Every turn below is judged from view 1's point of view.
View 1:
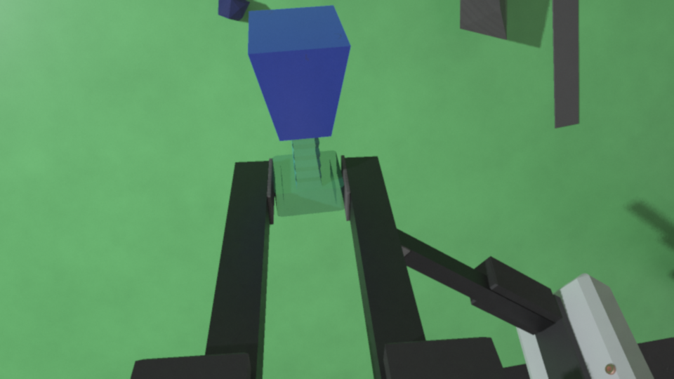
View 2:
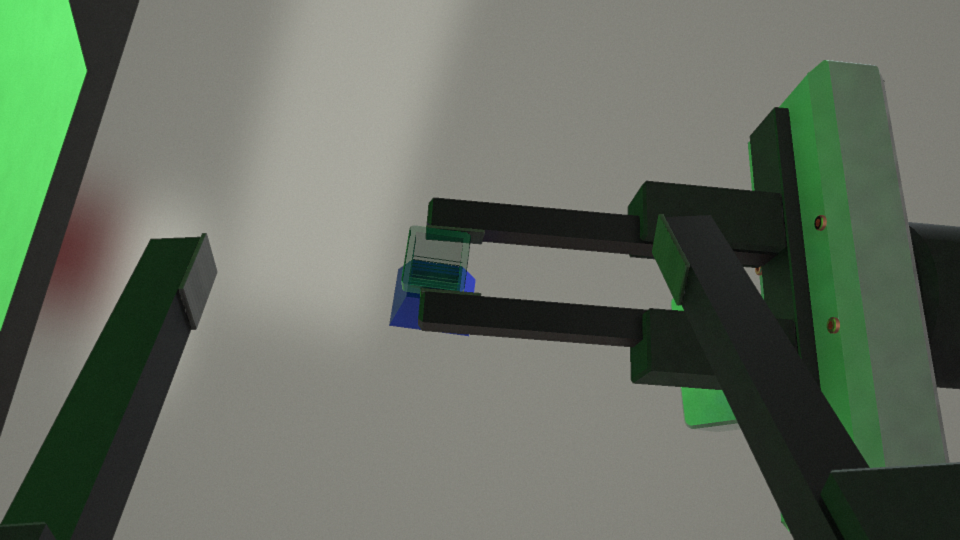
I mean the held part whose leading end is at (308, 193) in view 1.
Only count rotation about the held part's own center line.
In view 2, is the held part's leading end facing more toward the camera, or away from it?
Toward
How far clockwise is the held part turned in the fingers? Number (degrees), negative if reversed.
-3.2
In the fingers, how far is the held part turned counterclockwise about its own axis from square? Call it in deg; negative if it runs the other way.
3.2
